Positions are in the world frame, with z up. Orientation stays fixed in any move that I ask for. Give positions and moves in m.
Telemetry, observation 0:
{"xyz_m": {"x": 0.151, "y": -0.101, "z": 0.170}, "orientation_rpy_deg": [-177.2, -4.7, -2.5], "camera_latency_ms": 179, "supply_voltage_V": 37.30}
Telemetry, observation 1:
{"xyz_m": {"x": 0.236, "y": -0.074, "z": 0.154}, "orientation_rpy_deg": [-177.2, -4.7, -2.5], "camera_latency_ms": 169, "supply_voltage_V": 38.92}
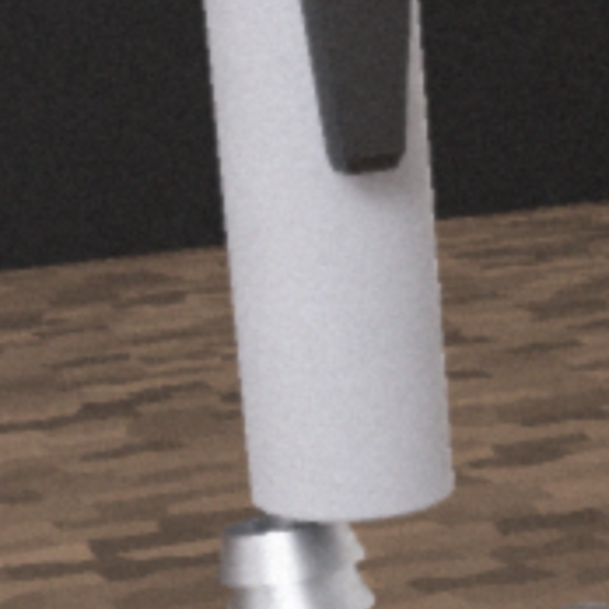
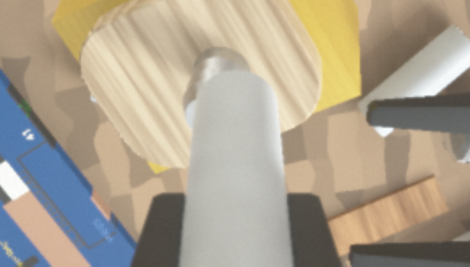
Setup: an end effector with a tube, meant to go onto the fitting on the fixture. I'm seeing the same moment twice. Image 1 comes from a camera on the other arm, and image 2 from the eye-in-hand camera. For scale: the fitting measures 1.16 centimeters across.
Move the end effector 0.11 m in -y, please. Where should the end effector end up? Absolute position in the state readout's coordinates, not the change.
{"x": 0.236, "y": -0.184, "z": 0.154}
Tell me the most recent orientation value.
[-177.2, -4.7, -2.5]
